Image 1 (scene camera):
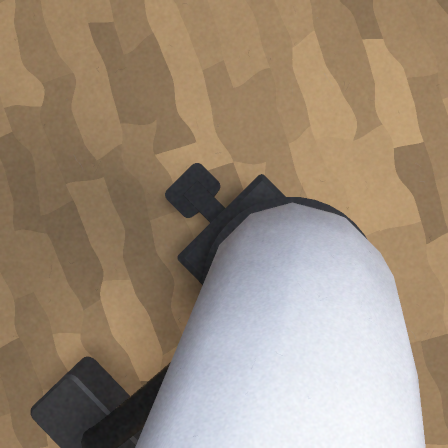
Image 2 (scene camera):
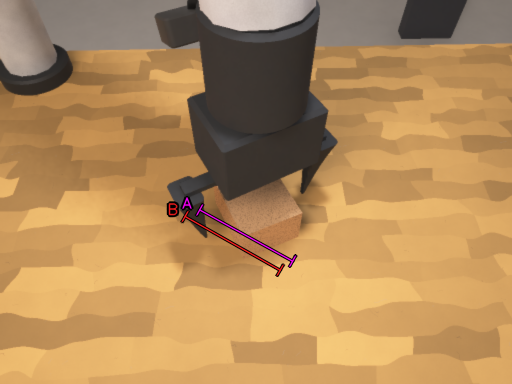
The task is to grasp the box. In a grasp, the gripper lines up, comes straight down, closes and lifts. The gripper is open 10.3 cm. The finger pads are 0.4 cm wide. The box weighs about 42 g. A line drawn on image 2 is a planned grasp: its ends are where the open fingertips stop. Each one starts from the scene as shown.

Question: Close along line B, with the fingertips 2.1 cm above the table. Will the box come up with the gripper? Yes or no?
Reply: No

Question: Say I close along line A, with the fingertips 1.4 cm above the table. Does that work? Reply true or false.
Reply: false
